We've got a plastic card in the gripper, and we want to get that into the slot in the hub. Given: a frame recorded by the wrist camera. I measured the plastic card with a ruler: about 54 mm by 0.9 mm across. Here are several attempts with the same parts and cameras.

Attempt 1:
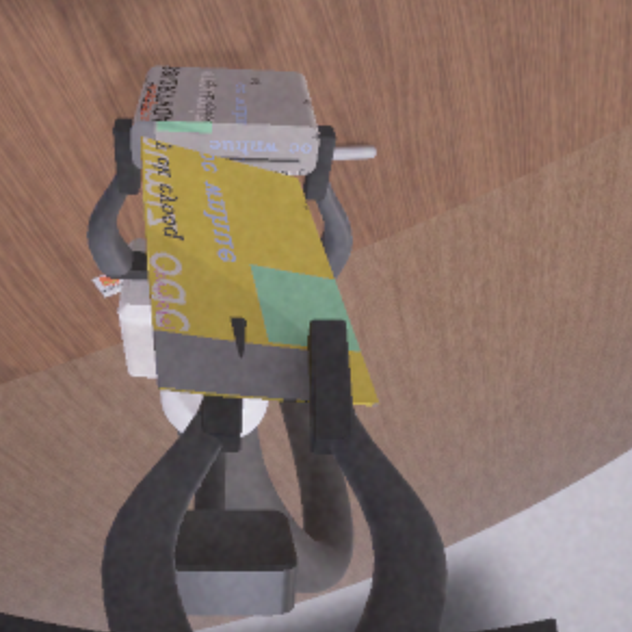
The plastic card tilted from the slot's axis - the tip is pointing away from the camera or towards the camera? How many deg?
4° towards
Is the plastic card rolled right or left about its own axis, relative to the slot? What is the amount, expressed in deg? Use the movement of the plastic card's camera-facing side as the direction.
21° right
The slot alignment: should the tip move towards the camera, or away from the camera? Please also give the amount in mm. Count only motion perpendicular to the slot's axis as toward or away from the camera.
13.3 mm away
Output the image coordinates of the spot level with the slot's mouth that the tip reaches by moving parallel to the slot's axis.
(223, 126)

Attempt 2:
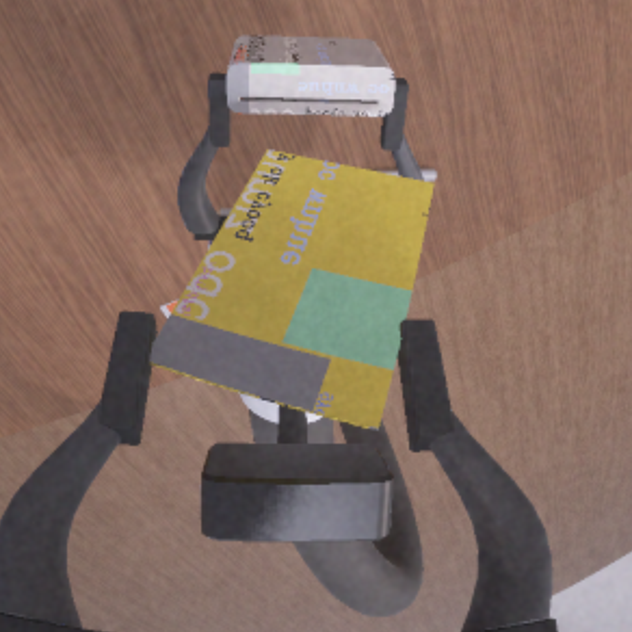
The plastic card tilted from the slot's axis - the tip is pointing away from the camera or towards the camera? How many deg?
7° towards
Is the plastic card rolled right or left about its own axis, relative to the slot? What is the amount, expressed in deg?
1° right
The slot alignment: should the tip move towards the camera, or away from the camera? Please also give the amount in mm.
4.4 mm towards
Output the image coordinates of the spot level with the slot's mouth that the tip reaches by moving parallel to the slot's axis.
(334, 106)
